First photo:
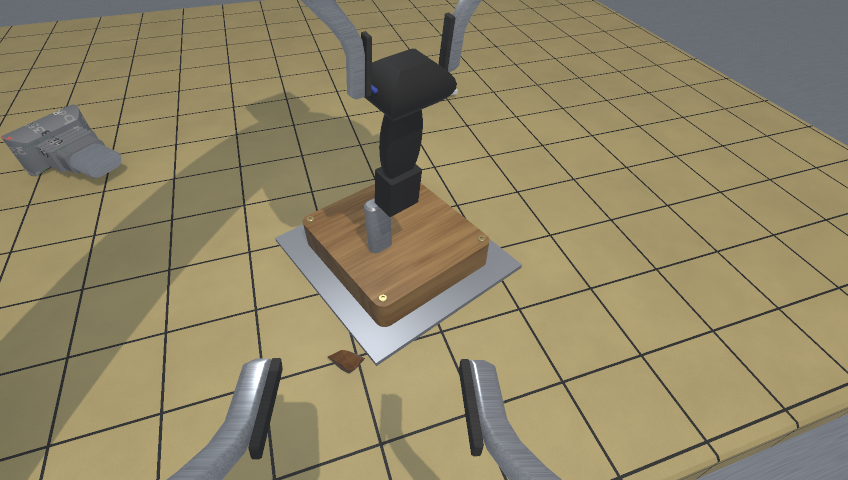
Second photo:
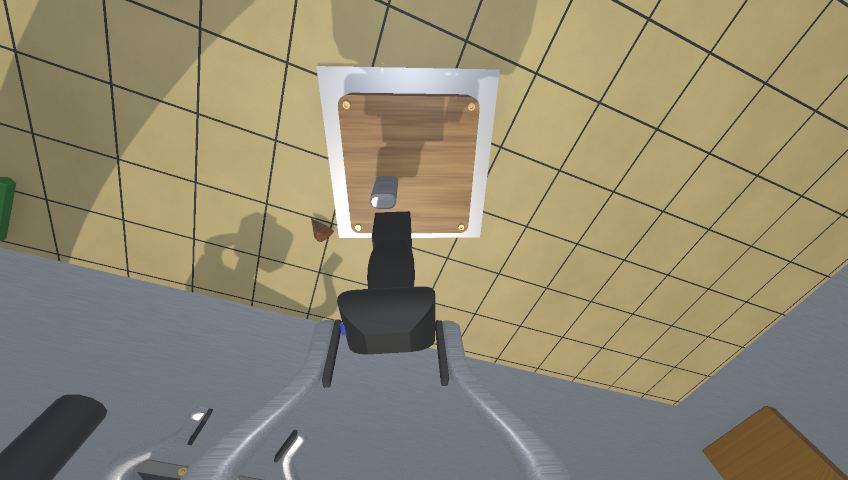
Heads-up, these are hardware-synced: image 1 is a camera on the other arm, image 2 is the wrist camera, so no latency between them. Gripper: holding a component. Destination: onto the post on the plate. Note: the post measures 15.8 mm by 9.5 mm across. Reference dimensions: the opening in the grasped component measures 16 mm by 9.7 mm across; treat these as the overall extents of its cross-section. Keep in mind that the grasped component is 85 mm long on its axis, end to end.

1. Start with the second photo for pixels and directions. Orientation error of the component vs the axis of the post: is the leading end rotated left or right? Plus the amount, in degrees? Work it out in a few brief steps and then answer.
Leading end at (393, 222)
50 mm back along its center line: (391, 279)
If it were straight, that would be at (388, 270)
The difference has a component of 4.2 px right
At about 2.19 px/mm, that's 4.2 / 2.19 = 1.9 mm
Its tail end leans asin(1.9 / 50) = 2° that way, so its leading end points left
Answer: Left, 2°
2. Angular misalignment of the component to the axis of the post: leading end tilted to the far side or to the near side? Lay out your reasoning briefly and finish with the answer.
If it were straight, the component would be seen about 26° from end-on
It's seen about 32° from end-on
Its tail end leans 32 - 26 = 6° to the far side, so its leading end points to the near side
Answer: Near side
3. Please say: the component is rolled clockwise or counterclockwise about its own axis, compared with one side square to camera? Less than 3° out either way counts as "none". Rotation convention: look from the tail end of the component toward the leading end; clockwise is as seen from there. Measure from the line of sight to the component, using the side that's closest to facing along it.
Counterclockwise
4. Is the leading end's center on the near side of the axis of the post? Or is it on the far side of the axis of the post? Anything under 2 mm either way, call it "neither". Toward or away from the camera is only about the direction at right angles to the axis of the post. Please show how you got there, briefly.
The second photo: leading end at (393, 222), post at (382, 202)
The first photo: leading end at (396, 202), post at (376, 201)
Let g be the gap along the axis, d the offset away from the second photo's camera, and s the offset to the right in the second photo
s ≈ 7.9 mm
In the second photo it looks 10.2 mm out along the axis: 0.39 g + 0.92 d - 0.05 s = 10.2
In the first photo it looks -1.1 mm out along the axis: 0.76 g - 0.6 d + 0.24 s = -1.1
Solving: g = 3.9 mm, d = 9.9 mm
Answer: Far side
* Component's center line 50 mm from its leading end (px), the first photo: (401, 128)
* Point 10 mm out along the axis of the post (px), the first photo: (375, 188)
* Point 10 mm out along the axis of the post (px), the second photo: (381, 209)
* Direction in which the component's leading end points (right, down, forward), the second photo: [-0.06, -0.58, 0.81]
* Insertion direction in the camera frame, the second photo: [-0.04, -0.49, 0.87]
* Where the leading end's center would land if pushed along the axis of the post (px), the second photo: (393, 219)
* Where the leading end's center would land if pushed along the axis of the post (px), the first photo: (396, 207)
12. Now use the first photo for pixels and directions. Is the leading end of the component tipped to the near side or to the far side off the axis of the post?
Far side
